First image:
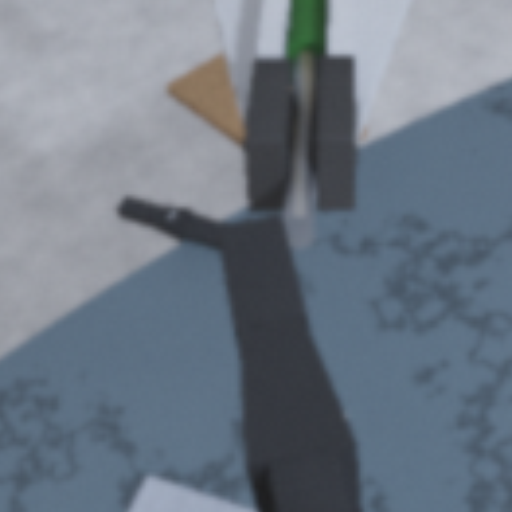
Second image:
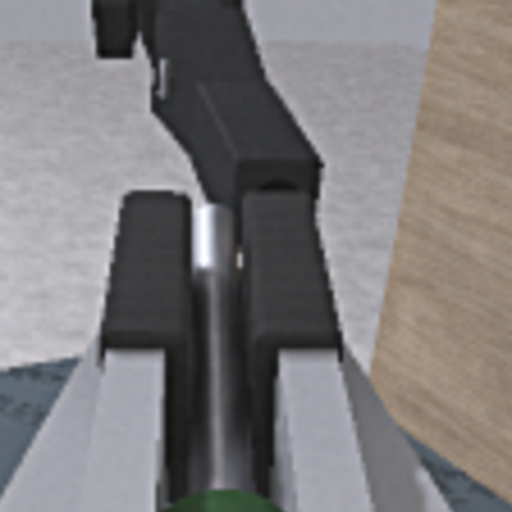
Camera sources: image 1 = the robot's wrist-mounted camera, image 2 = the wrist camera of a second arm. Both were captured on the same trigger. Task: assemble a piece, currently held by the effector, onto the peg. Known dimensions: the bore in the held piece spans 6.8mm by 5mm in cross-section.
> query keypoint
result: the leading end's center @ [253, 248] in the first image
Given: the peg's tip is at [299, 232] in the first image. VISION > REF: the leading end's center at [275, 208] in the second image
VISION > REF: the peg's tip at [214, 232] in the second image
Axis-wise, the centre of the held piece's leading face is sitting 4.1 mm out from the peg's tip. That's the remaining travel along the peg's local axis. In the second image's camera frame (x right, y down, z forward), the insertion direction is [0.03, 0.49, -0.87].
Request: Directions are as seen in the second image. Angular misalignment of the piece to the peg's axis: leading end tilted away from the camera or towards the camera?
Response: away
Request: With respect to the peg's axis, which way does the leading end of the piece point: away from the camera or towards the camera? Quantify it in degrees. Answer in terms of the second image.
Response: away, 5°
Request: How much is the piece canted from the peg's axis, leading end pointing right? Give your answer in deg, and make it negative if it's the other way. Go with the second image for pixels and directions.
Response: 10
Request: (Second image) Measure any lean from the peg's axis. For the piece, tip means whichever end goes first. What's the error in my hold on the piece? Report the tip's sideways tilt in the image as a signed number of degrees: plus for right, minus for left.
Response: 10°
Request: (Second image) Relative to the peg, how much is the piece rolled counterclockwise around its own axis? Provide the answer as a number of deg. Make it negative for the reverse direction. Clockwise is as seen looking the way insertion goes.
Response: 4
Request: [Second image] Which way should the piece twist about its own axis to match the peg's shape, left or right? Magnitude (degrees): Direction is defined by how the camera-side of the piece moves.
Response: left, 4°
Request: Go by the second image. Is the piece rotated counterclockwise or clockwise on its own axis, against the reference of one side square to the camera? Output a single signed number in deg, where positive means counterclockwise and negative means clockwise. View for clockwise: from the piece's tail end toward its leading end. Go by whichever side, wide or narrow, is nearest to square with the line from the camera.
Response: 30
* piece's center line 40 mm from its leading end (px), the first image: [300, 462]
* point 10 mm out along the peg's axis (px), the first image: [297, 279]
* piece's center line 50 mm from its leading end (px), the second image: [190, 47]
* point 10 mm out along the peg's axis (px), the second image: [213, 193]
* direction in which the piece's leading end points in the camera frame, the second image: [0.22, 0.54, -0.81]
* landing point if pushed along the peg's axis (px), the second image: [277, 225]
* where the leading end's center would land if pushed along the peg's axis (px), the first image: [255, 229]
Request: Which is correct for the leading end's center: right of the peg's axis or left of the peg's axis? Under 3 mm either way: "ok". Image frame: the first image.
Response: left
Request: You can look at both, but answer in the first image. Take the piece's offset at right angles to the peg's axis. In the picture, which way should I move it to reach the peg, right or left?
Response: right
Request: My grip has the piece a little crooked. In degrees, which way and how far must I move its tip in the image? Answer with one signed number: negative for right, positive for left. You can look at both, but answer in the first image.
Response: -10°
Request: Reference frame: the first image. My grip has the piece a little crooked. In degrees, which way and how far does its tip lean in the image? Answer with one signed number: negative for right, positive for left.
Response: 10°
